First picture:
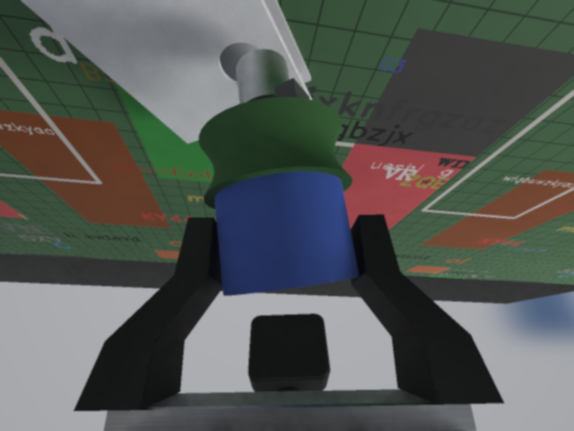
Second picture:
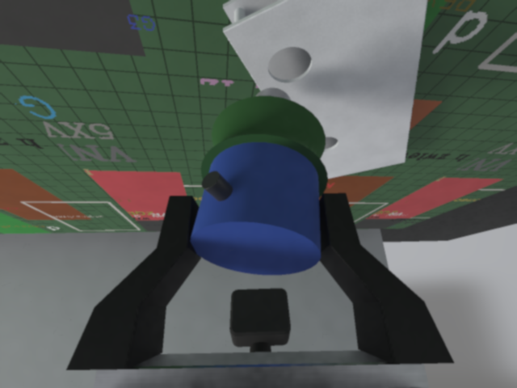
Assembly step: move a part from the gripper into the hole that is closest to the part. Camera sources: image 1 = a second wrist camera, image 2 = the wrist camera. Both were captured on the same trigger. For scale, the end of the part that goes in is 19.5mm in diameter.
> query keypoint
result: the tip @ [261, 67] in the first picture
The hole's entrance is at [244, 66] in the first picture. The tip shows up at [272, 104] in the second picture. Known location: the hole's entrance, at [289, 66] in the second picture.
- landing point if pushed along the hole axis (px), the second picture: [270, 82]

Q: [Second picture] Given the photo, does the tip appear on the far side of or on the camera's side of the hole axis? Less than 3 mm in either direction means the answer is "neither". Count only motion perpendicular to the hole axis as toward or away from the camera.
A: far side

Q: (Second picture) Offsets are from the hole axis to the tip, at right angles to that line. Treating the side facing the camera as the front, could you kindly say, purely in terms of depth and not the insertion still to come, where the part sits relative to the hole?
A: Behind it
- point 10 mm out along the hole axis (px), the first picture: [242, 83]
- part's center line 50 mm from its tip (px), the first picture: [279, 194]
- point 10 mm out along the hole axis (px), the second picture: [291, 81]
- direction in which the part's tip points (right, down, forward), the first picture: [-0.14, -0.97, 0.20]
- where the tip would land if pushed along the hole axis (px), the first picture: [263, 43]

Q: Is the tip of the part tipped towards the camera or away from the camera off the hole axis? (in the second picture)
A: away

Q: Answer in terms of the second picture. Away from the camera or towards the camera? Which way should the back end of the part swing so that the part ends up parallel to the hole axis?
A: away

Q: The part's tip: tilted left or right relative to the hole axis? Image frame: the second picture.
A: right
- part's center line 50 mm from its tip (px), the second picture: [263, 181]
